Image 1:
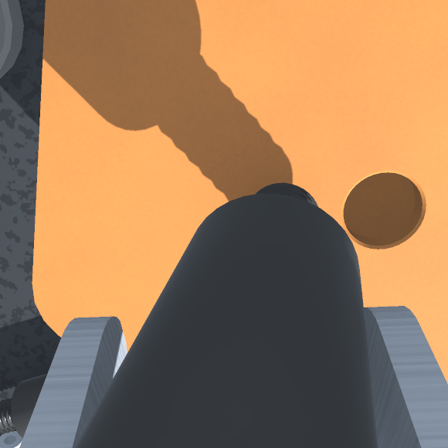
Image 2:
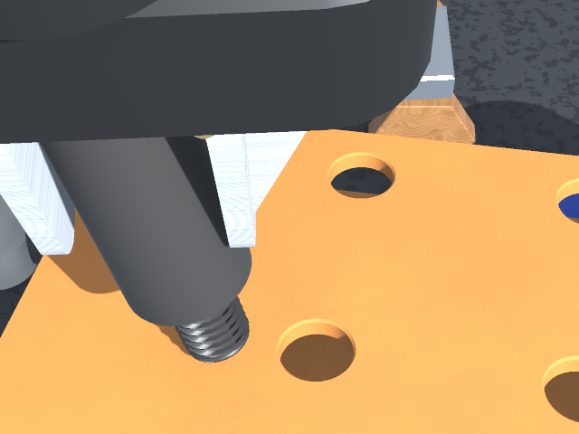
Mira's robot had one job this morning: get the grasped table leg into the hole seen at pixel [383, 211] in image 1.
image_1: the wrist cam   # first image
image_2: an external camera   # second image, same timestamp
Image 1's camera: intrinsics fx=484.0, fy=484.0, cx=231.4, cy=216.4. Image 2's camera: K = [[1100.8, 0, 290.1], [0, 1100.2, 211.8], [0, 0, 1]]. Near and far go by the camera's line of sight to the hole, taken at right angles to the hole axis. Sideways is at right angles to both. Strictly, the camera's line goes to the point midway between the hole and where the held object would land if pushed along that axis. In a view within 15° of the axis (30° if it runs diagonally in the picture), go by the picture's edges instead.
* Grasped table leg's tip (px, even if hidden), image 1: (283, 216)
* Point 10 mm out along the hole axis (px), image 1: (398, 229)
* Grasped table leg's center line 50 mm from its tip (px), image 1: (246, 388)
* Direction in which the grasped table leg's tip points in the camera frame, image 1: [0.18, -0.41, 0.89]
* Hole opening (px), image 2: (315, 349)
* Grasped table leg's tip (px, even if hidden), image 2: (217, 336)
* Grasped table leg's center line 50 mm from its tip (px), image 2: (147, 188)
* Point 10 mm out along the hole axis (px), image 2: (314, 321)
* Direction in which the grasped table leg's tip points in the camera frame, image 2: [0.23, 0.67, 0.71]
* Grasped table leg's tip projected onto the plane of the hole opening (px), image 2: (219, 348)
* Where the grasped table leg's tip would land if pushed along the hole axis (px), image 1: (281, 208)
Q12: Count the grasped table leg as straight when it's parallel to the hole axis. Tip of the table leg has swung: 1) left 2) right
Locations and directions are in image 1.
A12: 2
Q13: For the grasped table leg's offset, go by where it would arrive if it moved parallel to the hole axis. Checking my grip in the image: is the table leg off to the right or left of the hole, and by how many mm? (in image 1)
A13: Left, 19.1 mm
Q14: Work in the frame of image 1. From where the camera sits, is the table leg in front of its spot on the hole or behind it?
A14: in front
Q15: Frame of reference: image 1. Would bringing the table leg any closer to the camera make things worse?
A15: Yes
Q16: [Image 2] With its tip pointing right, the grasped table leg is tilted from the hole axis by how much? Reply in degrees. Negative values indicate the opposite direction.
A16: 11
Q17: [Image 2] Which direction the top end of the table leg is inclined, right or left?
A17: It is inclined to the left.
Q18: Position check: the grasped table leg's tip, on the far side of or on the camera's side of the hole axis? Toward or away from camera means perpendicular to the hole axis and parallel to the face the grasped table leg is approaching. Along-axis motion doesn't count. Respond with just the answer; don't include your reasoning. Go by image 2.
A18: Far side
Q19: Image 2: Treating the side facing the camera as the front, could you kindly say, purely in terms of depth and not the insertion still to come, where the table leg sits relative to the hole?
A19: Behind it
